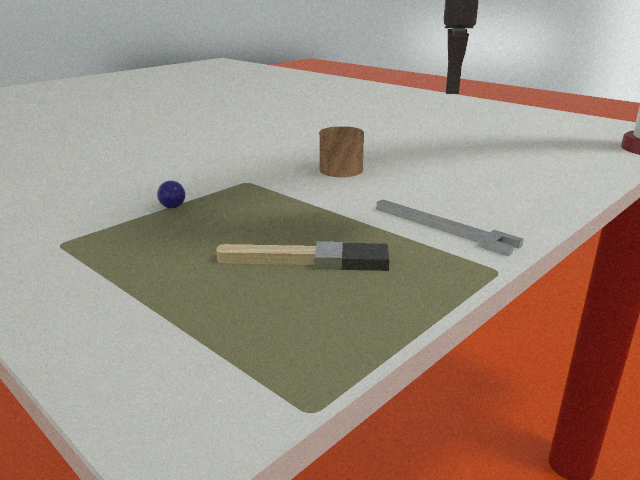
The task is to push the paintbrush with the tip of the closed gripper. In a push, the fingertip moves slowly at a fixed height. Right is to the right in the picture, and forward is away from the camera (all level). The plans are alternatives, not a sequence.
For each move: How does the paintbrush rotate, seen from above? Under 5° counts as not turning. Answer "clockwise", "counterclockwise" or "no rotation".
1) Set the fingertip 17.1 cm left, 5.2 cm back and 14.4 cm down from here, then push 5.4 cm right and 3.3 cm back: no rotation
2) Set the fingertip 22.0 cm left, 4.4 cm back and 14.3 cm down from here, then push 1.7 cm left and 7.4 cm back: counterclockwise
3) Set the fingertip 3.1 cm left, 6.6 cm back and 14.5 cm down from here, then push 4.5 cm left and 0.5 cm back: no rotation
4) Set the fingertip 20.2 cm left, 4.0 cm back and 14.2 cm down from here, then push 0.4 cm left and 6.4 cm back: counterclockwise
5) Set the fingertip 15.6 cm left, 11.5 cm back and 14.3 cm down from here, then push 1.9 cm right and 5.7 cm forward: clockwise
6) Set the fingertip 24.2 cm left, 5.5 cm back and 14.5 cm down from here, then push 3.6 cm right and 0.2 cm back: no rotation
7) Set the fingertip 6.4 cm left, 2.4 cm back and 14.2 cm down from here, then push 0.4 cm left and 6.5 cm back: clockwise
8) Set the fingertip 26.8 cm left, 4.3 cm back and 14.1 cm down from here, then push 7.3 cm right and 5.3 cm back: counterclockwise
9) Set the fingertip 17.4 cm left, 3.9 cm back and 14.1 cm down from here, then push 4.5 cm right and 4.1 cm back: no rotation
